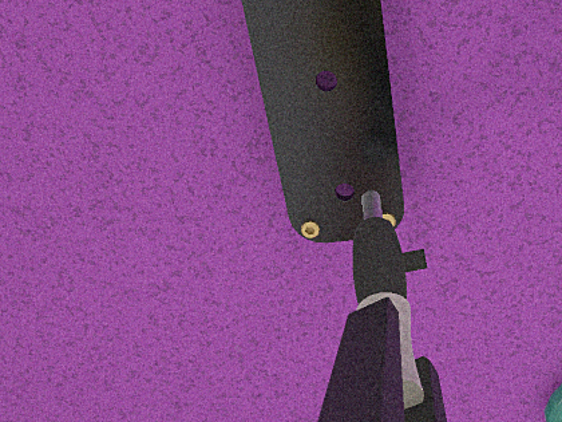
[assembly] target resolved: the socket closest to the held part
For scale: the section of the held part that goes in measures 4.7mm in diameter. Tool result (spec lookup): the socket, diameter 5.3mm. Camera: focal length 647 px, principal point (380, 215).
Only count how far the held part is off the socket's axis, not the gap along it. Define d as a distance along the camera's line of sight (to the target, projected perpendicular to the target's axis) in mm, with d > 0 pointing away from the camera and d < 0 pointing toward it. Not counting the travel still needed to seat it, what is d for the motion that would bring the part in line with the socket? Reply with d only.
5.0
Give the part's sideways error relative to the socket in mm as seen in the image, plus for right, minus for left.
+6.9 mm
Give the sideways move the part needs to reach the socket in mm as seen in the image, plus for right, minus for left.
-6.9 mm
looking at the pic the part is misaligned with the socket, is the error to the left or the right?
to the right
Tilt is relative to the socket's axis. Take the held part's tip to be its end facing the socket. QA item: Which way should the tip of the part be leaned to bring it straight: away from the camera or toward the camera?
The tip should be leaned 10° away from the camera.
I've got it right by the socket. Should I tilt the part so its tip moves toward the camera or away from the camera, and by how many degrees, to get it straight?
Tip away from the camera, 10°
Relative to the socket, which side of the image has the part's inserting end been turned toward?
Left
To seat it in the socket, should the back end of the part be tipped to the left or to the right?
left
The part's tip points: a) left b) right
a
